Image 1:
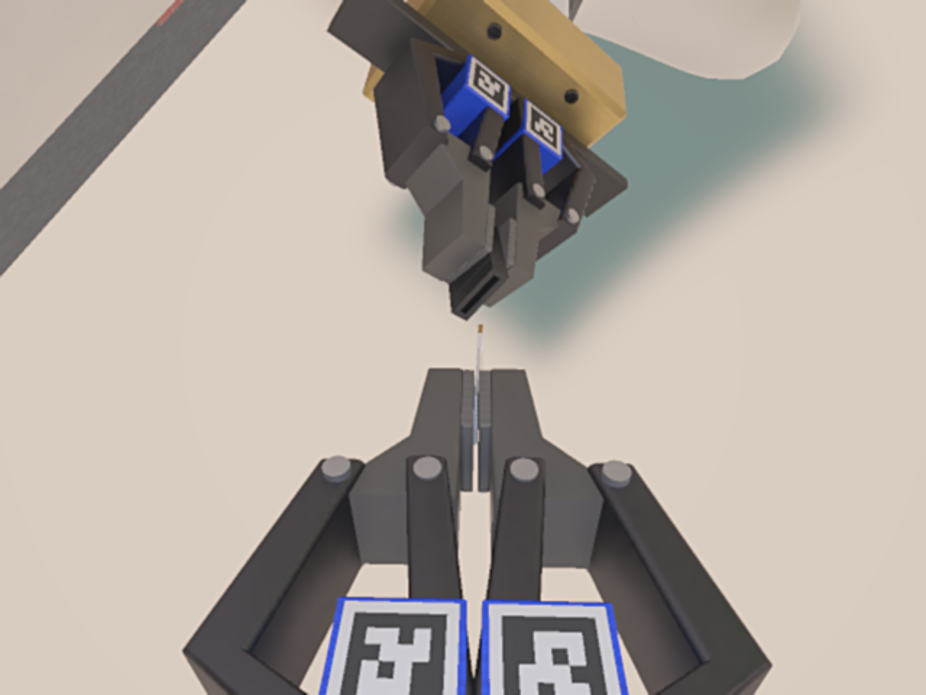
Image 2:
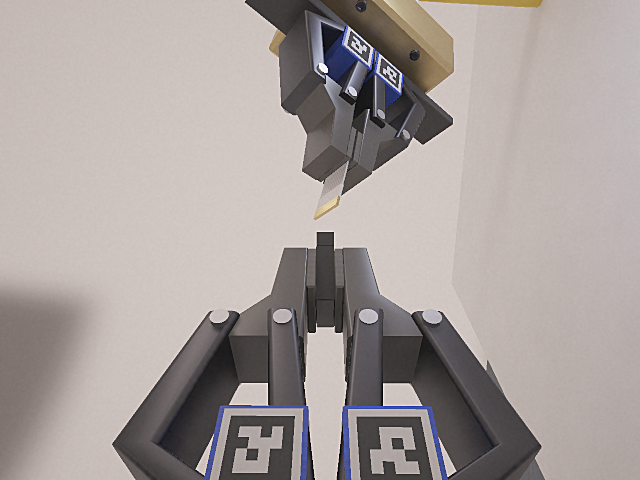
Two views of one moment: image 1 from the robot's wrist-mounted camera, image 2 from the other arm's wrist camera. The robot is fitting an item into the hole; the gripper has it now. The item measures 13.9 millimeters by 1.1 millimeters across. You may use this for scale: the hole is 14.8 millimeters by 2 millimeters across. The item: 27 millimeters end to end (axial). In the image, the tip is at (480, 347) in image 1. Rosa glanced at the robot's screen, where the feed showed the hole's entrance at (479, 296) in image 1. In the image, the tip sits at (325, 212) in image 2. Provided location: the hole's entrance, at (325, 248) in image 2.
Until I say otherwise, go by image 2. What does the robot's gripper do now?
Tilt the item's tail end 12° left and 3° away from the camera, pivoting on its tip. Twist it 38° clockwise, as seen from its tail end. Shift the item 2 mm towards the camera. Then push it straight in.
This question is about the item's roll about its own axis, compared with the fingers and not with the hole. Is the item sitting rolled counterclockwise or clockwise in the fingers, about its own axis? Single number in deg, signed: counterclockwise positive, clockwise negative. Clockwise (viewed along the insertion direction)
0
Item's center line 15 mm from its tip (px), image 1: (477, 385)
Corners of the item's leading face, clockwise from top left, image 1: (478, 324), (483, 324), (482, 370), (477, 370)
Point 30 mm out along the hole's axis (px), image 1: (492, 378)
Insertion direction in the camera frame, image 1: [-0.08, -0.70, 0.71]
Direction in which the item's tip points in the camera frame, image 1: [0.06, -0.57, 0.82]
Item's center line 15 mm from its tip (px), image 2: (333, 182)
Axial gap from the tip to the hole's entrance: 18 mm
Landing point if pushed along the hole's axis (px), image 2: (325, 252)
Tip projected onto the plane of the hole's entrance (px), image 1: (473, 301)
